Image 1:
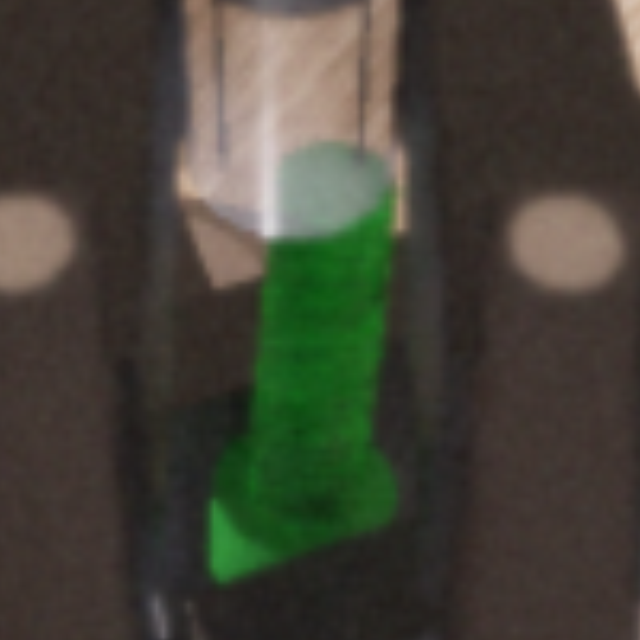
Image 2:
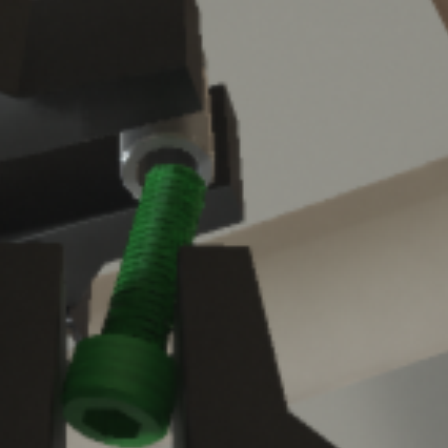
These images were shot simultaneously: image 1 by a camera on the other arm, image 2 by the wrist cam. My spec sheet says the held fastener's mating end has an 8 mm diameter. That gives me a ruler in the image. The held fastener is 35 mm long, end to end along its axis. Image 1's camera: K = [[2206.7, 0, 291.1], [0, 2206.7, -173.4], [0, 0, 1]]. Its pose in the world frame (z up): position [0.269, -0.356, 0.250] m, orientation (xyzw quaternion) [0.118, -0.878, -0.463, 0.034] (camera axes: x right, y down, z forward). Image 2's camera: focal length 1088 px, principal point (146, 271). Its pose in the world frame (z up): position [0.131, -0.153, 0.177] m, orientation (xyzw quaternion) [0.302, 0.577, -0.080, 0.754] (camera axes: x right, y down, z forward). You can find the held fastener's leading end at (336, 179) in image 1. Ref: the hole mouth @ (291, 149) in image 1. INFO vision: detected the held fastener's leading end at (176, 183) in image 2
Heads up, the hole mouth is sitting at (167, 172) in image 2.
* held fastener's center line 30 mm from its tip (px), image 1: (302, 513)
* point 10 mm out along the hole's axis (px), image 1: (291, 242)
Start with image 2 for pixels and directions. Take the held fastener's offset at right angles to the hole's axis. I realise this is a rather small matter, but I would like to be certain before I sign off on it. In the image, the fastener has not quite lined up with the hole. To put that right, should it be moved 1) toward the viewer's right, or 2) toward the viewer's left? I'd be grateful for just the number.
2
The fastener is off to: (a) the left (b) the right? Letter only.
b
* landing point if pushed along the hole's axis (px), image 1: (338, 122)
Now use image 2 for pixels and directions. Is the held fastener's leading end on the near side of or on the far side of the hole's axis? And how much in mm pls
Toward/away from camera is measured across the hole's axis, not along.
near side, 3.2 mm
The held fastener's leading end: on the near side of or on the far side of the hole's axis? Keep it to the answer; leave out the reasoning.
near side
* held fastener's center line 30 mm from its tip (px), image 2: (121, 385)
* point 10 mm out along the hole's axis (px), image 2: (169, 224)
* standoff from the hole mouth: 6.0 mm
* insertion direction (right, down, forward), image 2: [-0.01, -0.71, 0.70]
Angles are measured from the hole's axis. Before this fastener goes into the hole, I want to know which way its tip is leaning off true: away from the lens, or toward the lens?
Toward the lens
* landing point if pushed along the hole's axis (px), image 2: (175, 153)
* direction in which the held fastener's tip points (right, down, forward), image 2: [0.22, -0.79, 0.57]
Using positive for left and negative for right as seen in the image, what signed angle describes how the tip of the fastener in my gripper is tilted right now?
-14°
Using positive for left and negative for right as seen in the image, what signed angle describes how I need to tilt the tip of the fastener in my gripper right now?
14°
